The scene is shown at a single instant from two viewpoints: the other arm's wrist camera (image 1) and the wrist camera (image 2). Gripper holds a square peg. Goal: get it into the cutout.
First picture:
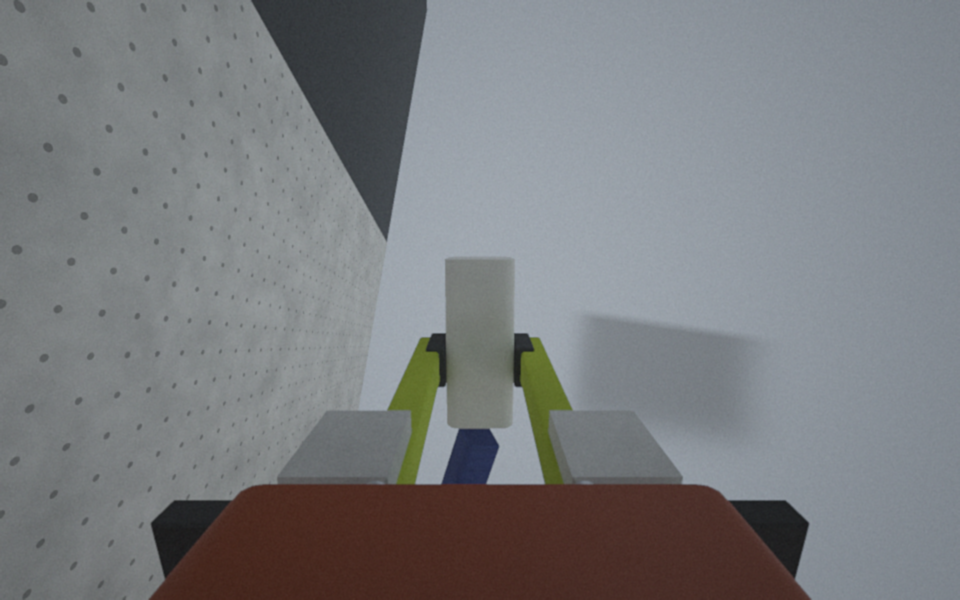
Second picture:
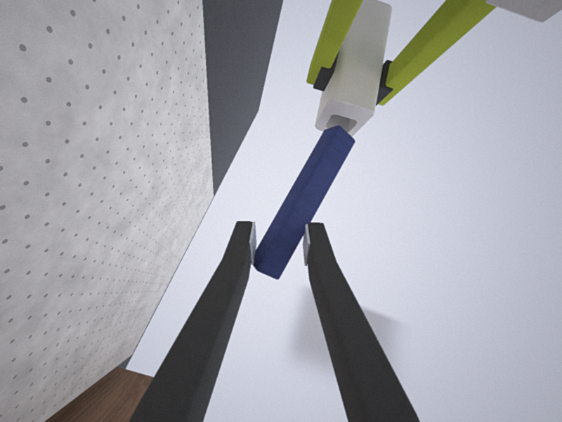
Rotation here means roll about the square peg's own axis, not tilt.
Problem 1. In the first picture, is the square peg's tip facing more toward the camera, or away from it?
Toward
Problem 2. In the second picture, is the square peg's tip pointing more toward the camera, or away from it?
Away
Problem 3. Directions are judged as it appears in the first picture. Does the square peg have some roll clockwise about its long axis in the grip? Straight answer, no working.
No
